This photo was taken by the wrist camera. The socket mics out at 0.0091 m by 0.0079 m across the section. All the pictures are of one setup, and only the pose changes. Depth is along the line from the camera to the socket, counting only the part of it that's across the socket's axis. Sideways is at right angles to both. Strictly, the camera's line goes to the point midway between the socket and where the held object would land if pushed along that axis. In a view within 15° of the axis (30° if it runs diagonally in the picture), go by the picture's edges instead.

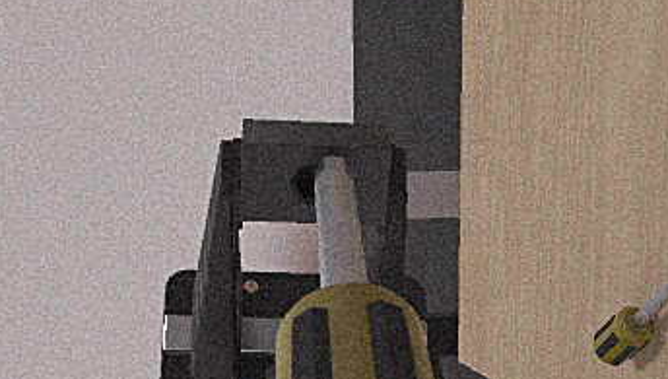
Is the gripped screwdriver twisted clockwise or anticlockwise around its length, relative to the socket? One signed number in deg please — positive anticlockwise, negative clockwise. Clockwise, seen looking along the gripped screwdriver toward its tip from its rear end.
1
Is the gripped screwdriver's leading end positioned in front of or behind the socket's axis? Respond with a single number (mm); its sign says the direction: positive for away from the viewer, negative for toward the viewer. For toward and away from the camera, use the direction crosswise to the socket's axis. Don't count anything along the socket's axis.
-3.4
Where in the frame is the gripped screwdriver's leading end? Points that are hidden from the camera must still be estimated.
[332, 171]
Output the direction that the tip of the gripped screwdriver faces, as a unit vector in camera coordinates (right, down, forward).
[-0.04, -0.56, 0.83]

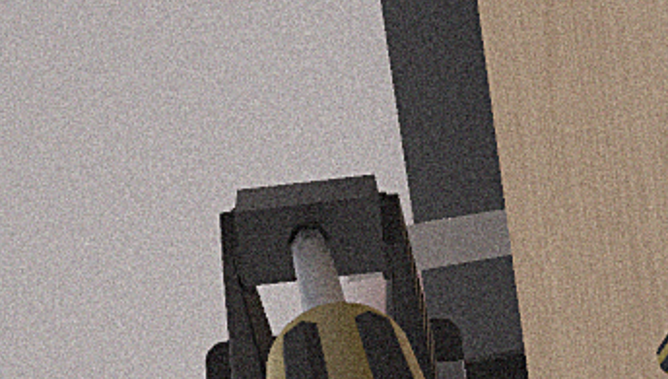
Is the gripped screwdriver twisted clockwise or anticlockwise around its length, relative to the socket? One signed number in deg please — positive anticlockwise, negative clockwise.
-6
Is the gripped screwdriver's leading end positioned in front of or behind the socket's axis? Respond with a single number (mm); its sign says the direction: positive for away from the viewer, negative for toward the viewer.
-0.1
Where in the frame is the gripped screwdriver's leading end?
[309, 244]
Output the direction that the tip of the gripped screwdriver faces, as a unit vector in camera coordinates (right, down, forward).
[-0.09, -0.41, 0.91]

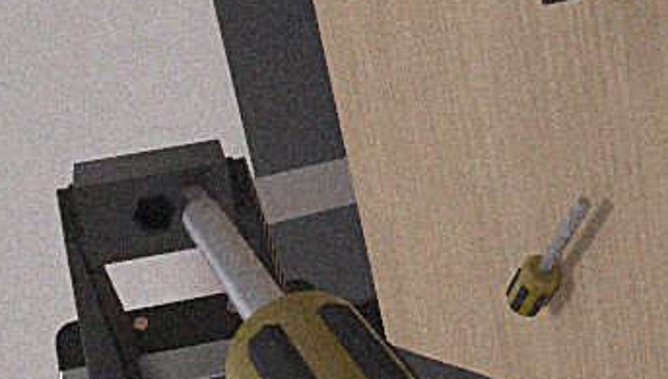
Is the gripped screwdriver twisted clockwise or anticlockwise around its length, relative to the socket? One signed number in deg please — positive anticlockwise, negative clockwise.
-2
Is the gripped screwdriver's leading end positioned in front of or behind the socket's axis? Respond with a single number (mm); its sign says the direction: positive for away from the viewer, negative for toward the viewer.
-2.2
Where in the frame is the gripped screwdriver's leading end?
[191, 201]
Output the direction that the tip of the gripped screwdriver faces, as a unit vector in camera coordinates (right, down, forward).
[-0.35, -0.49, 0.80]

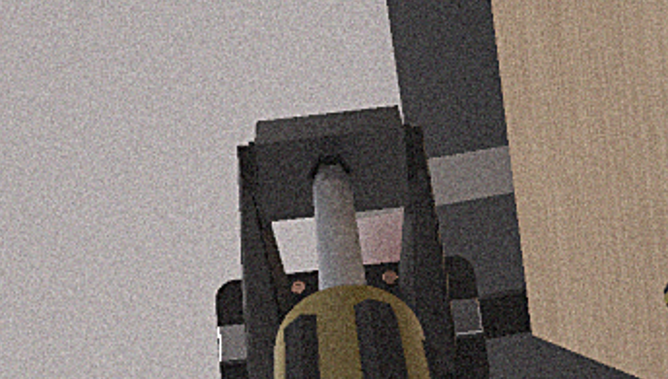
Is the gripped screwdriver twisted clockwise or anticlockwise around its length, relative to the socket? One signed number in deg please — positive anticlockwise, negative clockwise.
0
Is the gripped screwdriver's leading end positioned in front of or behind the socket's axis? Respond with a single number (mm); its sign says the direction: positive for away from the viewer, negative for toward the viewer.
0.0
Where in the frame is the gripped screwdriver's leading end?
[331, 180]
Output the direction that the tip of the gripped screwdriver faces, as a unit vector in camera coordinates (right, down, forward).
[-0.04, -0.55, 0.84]

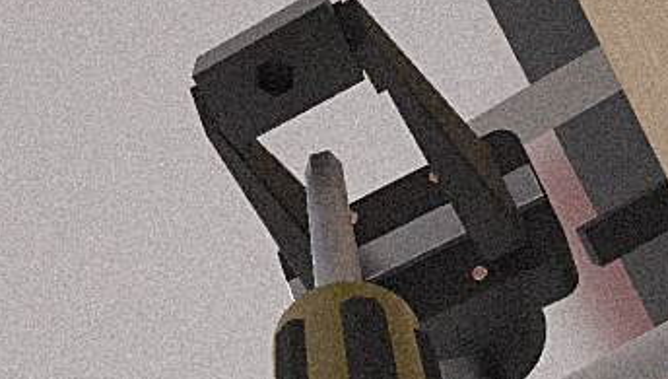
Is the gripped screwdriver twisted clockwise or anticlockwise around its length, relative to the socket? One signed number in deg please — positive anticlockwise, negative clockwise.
-13
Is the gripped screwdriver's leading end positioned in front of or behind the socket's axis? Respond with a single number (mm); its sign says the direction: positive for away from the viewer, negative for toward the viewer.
17.3
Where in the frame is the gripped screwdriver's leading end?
[323, 166]
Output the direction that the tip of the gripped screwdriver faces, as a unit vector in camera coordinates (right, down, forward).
[-0.06, -0.57, 0.82]

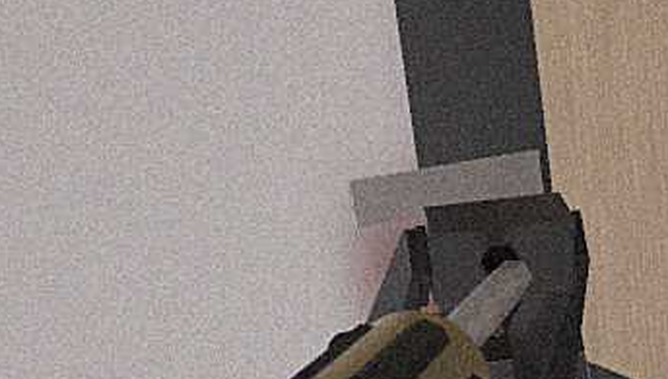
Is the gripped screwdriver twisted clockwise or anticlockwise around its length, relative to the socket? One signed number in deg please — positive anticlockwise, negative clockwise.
0
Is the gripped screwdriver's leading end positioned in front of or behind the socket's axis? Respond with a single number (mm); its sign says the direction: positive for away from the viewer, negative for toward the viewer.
-1.1
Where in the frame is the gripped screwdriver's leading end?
[514, 276]
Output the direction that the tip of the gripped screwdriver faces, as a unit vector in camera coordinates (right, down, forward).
[0.38, -0.33, 0.87]

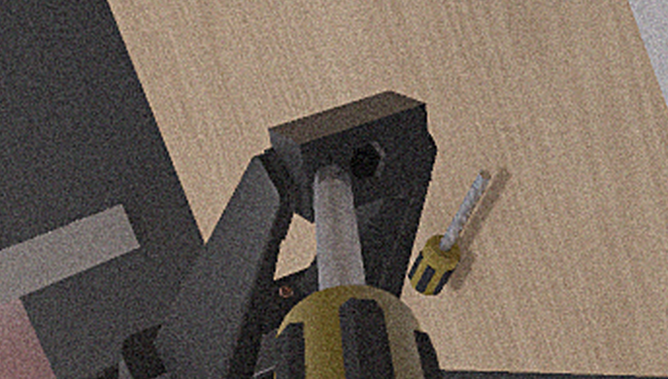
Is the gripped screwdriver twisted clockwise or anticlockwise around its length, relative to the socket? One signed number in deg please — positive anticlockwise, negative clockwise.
9
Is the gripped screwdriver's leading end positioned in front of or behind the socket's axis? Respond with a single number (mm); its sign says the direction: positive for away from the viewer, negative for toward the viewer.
-8.2
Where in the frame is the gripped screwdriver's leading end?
[331, 180]
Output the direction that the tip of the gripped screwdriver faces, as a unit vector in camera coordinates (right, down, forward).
[-0.04, -0.55, 0.84]
